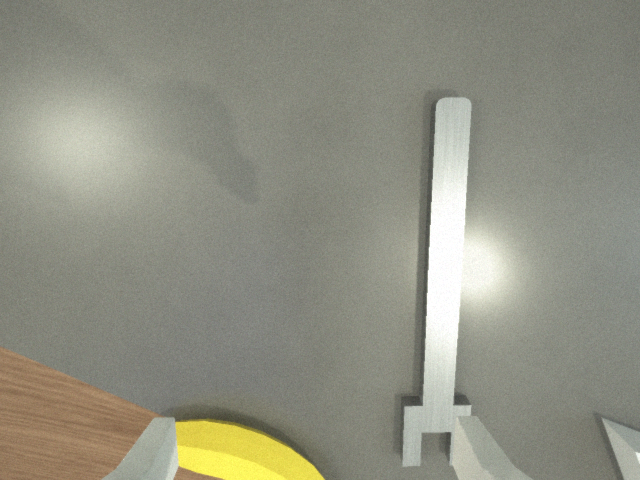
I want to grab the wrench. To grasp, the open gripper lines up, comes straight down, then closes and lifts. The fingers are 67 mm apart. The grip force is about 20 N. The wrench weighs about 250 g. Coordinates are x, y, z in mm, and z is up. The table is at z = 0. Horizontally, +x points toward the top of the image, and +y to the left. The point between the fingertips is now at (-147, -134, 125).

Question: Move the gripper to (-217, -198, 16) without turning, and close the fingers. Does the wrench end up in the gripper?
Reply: No.

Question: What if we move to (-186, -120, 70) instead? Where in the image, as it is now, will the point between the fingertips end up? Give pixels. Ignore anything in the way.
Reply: (278, 434)

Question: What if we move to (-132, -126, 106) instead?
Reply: (286, 347)
